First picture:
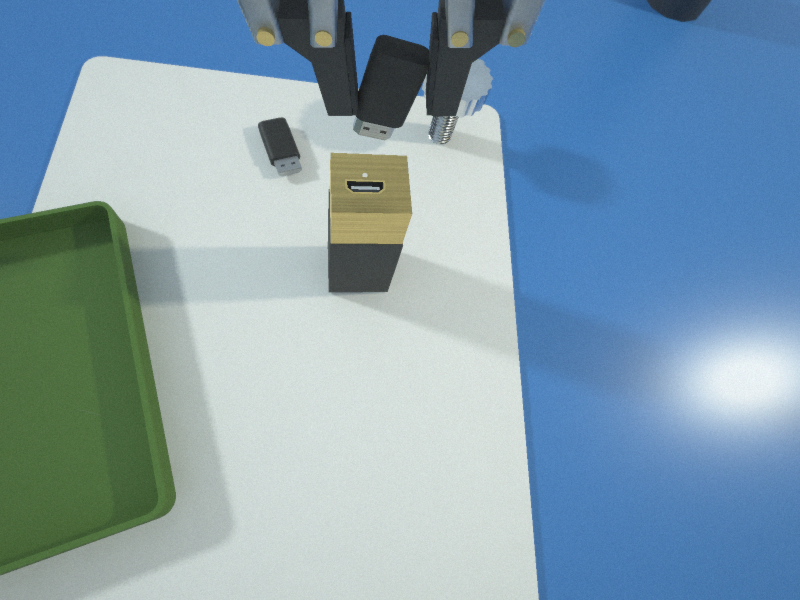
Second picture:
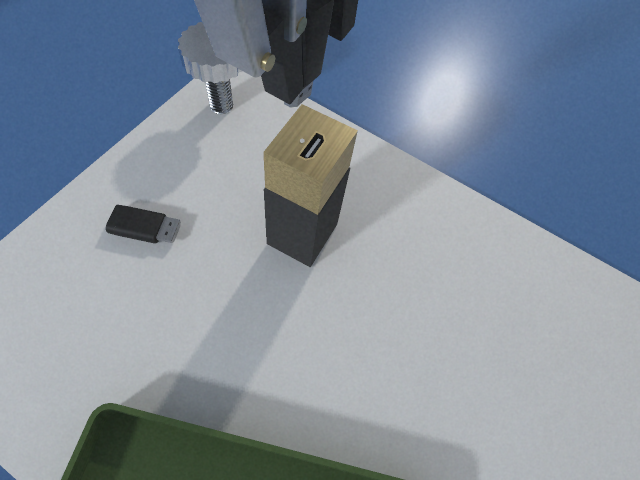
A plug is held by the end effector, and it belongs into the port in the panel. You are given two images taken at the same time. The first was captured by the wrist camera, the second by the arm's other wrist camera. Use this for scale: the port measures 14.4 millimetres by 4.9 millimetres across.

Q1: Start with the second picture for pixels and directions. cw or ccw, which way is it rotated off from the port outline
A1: cw
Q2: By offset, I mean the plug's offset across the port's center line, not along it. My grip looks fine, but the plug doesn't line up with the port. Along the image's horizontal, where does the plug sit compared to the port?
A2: To the left of it.
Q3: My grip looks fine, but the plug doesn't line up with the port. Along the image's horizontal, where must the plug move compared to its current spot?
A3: To the right of it.
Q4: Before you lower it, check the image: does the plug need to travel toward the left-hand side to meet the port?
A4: No
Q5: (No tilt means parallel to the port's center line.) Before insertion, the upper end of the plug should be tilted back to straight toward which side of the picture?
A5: Left
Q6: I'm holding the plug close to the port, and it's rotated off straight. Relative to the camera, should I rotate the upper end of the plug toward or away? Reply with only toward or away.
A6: toward
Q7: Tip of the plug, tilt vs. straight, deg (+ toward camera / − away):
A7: 9°
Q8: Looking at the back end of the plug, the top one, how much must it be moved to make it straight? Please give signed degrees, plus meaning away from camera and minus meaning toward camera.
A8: -9°
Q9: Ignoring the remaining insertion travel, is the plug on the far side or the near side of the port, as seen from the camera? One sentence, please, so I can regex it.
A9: It is on the far side.
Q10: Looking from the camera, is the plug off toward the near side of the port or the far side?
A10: Far side
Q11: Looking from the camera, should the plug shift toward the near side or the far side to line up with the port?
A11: Near side
